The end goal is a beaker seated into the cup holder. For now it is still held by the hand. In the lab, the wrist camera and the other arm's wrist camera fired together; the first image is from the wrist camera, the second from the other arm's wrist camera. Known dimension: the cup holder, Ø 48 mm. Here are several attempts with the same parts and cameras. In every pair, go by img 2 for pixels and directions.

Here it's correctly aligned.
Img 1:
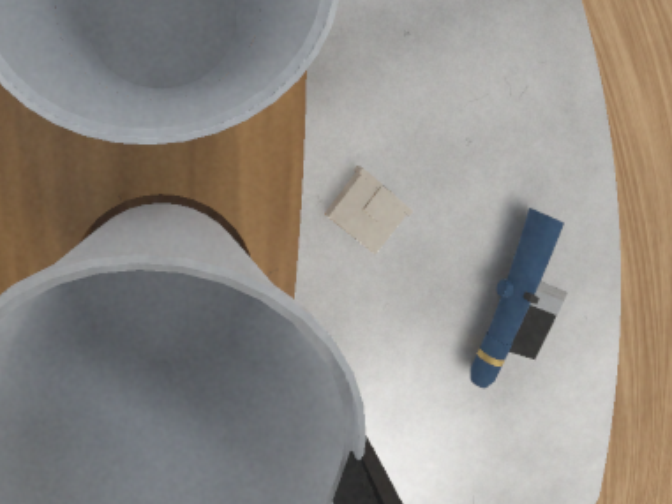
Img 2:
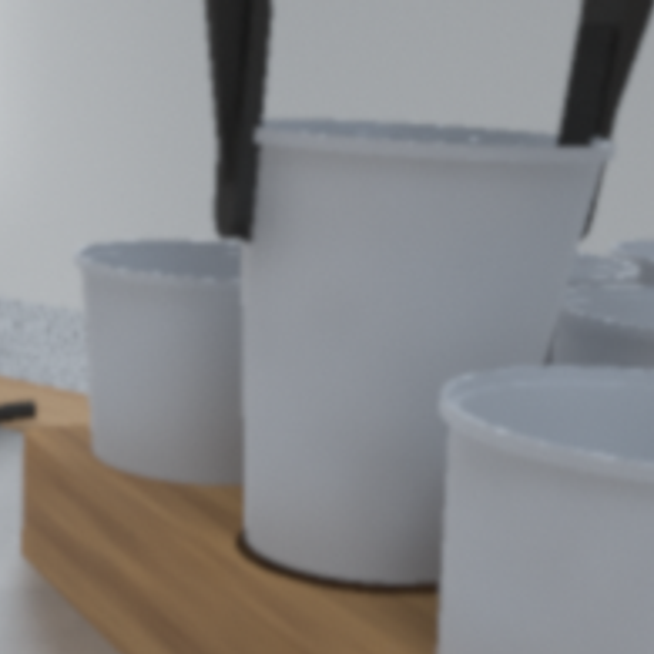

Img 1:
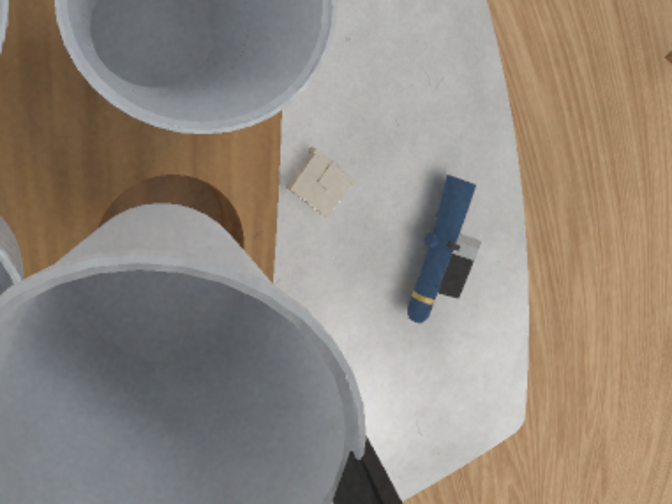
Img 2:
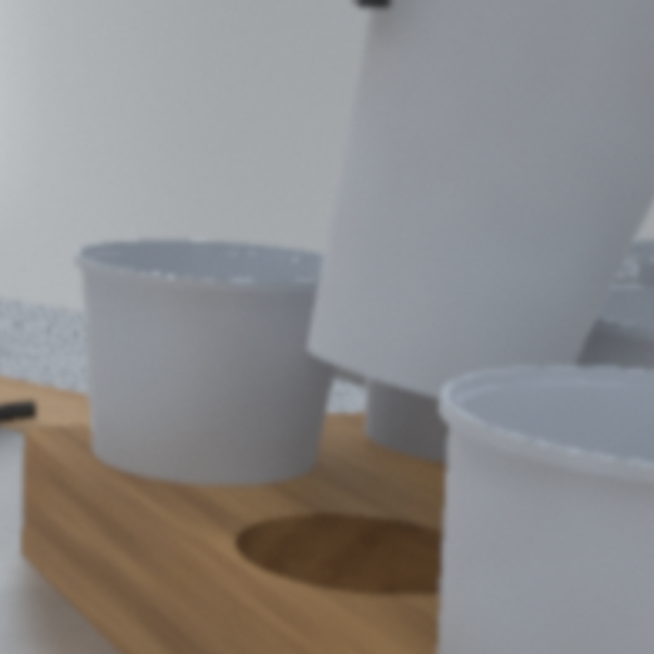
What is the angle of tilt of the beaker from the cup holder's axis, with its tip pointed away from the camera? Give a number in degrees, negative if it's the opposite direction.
-5

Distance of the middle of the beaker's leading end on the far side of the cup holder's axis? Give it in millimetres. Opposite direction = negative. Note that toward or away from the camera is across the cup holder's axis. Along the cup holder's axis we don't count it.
4.1

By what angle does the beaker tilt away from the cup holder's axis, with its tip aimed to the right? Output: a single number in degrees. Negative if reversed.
-10

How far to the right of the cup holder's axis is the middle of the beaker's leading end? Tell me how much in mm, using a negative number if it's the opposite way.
7.0

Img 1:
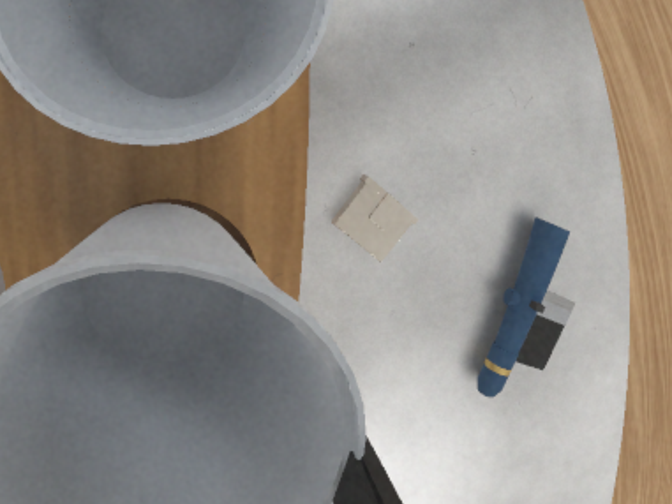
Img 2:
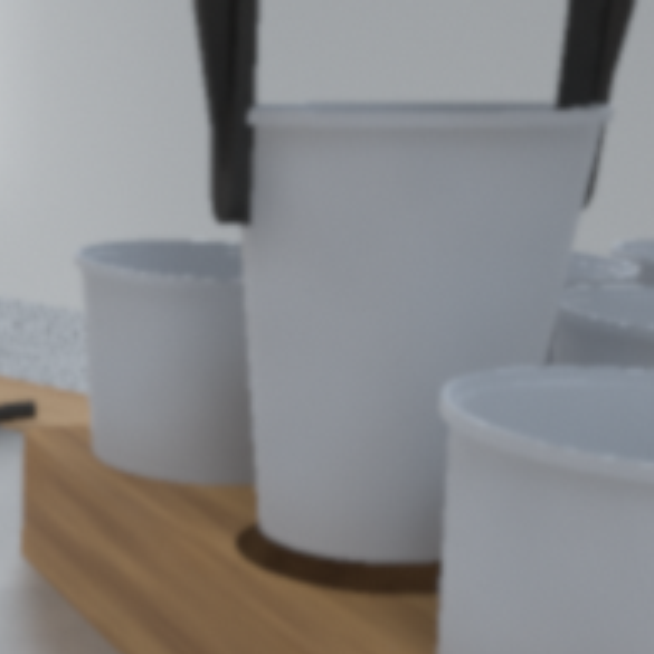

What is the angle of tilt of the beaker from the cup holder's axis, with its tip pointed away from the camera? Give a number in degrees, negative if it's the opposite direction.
0

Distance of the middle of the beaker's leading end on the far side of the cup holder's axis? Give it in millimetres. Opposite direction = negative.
-0.7

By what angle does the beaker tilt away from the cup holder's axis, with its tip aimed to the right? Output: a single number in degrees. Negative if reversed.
3

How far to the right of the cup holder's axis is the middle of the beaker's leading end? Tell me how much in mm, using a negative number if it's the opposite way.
2.3

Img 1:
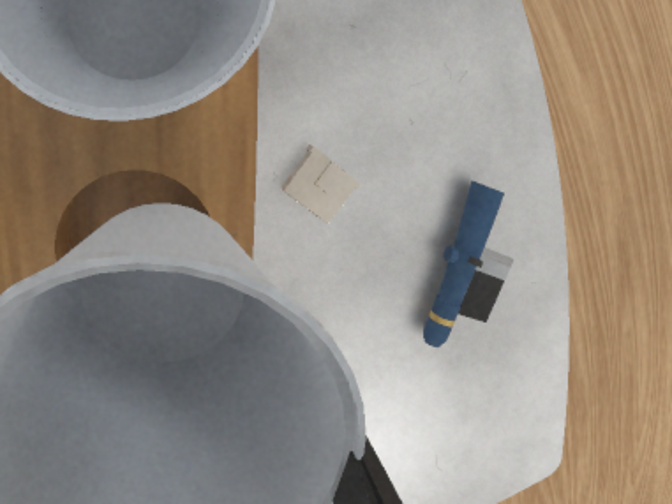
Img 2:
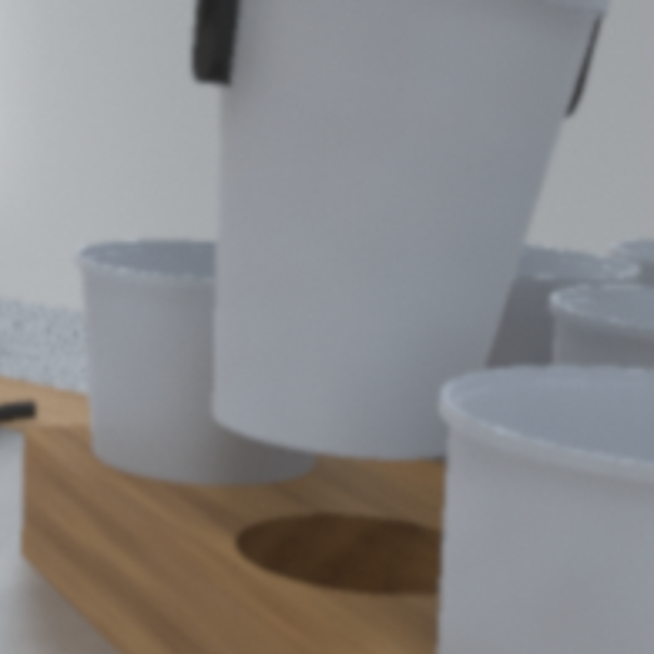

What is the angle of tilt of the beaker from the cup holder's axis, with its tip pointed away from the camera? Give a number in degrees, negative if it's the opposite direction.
-1

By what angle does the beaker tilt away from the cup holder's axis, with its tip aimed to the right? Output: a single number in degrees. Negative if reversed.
-2

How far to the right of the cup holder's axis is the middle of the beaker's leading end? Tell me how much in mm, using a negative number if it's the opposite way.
-7.8
